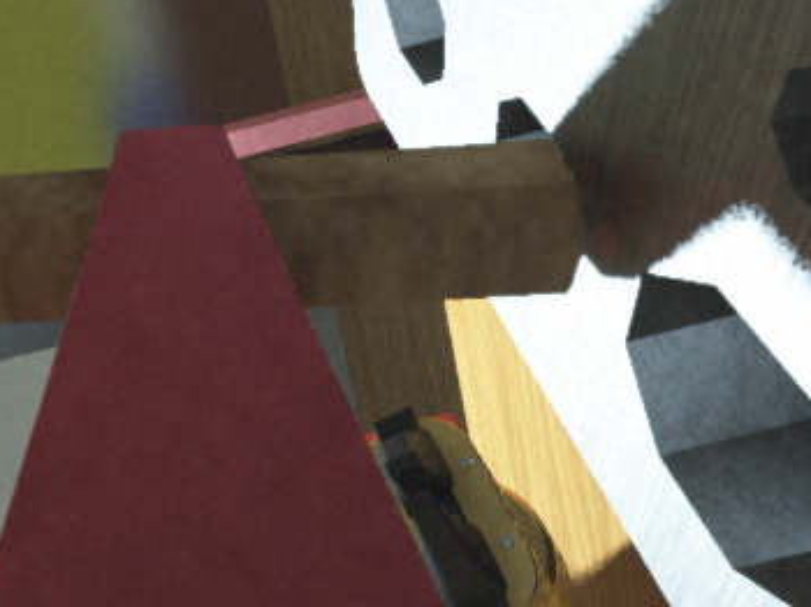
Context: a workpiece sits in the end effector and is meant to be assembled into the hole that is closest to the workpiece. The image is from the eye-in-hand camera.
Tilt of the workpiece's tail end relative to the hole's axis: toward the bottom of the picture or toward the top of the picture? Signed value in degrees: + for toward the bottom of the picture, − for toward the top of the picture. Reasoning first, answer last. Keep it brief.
Tip at [553, 215]
50 mm back along its center line: [215, 235]
If it were straight, that would be at [227, 298]
The difference has a component of 64.2 px toward the top of the picture
At about 6.68 px/mm, that's 64.2 / 6.68 = 9.6 mm
Its tail end leans asin(9.6 / 50) = 11° that way, so its tip points toward the bottom of the picture
=> -11

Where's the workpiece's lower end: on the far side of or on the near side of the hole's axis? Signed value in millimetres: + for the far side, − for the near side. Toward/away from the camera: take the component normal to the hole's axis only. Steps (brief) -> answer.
Tip at [553, 215], hole at [529, 168]
Gap along the axis ≈ 3.4 mm
Pushed straight in, it lands at [576, 209]
Its miss has a component of 30.4 px to the near side
Scale that way ≈ 2.62 px/mm
Offset = 30.4 / 2.62 = 11.6 mm
=> -11.6

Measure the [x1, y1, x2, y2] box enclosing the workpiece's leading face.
[526, 146, 584, 285]

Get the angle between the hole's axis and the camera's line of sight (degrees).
69°

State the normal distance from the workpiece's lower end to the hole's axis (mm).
14.0 mm
